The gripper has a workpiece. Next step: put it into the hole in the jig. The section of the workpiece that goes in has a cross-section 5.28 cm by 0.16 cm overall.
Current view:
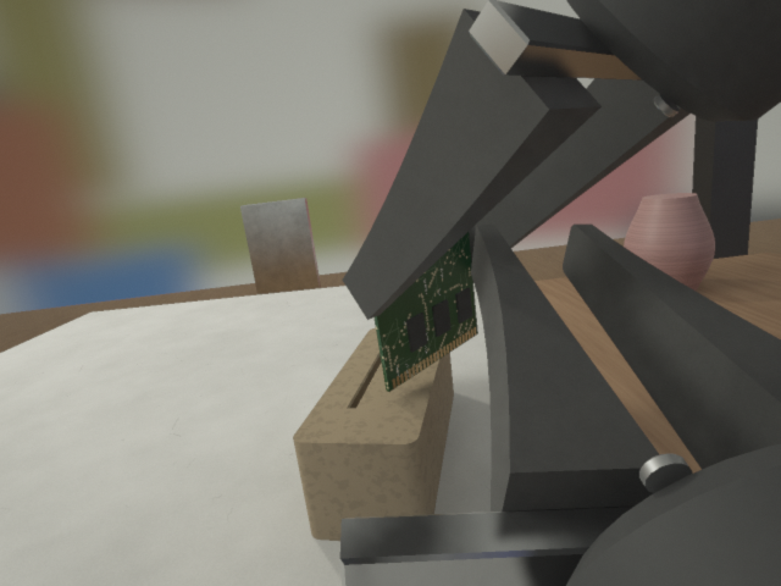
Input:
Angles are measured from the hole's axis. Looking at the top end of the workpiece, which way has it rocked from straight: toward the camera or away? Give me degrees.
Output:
Toward the camera, 4°
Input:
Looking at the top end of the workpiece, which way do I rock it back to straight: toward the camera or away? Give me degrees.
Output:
Away from the camera, 4°
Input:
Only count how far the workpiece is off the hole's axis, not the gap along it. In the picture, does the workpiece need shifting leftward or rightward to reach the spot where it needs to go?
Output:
It needs shifting leftward.
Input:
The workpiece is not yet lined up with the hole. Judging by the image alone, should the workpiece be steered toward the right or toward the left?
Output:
Toward the left
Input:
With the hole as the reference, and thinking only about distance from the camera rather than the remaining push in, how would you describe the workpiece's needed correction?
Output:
Further from the camera
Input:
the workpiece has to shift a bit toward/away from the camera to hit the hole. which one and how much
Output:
away, 5.6 mm
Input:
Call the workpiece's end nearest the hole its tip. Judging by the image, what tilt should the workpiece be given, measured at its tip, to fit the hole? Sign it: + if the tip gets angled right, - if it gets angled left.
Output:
-2°
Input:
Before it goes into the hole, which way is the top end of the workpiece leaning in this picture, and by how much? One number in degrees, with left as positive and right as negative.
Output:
2°
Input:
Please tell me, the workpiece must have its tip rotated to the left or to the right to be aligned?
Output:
To the left.
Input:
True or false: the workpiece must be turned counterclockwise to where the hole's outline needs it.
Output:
True
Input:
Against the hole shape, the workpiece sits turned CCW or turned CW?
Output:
CW
